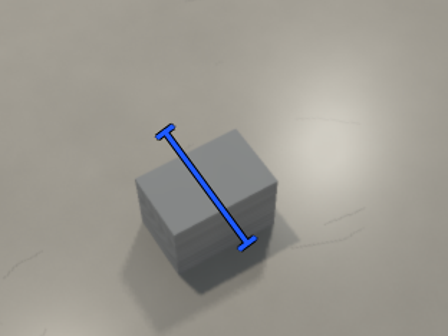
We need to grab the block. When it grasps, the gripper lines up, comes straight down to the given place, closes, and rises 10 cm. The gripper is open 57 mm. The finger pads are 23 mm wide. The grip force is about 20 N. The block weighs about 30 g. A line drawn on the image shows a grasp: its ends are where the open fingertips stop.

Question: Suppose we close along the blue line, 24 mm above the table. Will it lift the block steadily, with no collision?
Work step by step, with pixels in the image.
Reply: Open fingertips: (165, 131) and (247, 243)
Way in: clear.
The fingers overlap it by 5 mm from their tips.
Width at the pads: 27 mm
Once gripped, the pads press on it head-on.
Weight: about 30 g
Center of mass: (207, 202), 0 mm horizontally from the middle of where it's gripped
The pads can hold that.
Answer: Yes
